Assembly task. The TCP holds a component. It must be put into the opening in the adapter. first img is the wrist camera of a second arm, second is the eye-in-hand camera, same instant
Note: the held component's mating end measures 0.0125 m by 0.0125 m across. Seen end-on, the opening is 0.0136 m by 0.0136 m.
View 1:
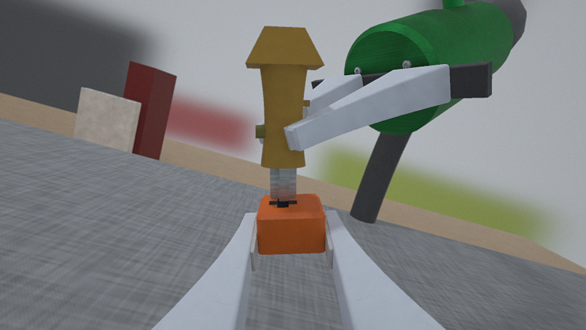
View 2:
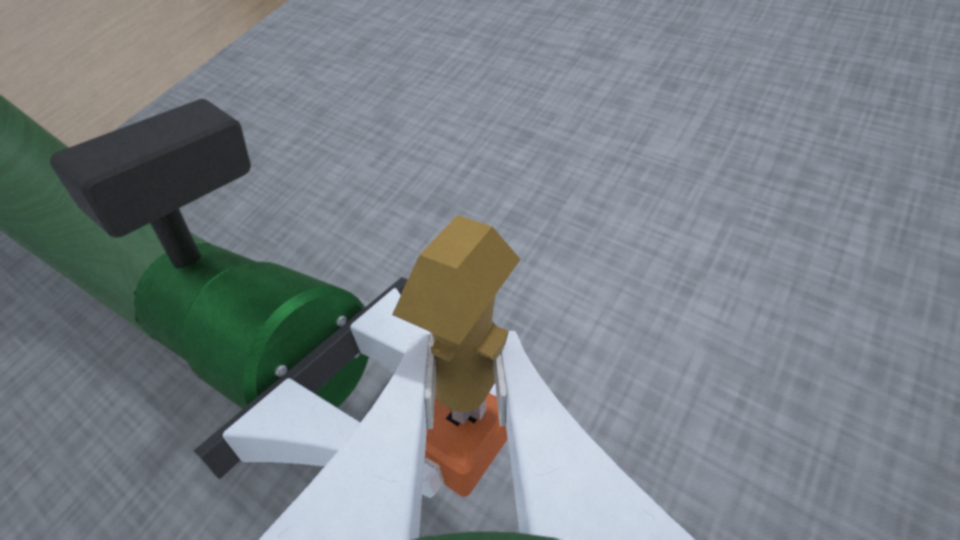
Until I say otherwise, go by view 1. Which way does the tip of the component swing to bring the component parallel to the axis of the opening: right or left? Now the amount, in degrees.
right, 2°
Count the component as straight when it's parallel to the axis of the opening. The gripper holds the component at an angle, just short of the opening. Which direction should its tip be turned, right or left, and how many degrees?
Right, 2 degrees
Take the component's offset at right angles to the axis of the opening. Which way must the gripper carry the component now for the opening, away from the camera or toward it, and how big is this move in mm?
Toward the camera, 2.0 mm.
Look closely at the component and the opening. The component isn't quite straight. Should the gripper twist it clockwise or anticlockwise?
clockwise
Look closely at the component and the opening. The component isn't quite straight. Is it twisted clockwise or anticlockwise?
anticlockwise
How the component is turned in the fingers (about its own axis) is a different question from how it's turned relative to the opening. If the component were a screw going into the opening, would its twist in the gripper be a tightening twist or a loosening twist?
It would be a tightening twist of 32 degrees.
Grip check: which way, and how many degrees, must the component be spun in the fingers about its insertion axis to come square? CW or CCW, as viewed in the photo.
CCW 32°
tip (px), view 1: (282, 197)
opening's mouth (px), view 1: (283, 202)
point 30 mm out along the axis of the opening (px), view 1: (280, 141)
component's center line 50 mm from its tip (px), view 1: (283, 91)
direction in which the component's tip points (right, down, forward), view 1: [-0.01, 0.98, 0.21]
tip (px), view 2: (467, 408)
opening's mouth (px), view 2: (462, 408)
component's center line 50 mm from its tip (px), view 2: (461, 313)
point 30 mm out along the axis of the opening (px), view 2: (460, 355)
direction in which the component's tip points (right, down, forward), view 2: [0.01, 0.72, 0.69]
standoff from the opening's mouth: 2.0 mm
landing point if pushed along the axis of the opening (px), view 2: (467, 411)
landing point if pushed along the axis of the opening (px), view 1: (283, 201)
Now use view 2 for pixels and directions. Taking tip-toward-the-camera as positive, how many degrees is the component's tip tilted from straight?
-2 degrees
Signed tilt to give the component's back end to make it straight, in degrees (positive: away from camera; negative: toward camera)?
+2°
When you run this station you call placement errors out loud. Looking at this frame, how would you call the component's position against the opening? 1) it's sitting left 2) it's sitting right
2
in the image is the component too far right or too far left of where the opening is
too far right
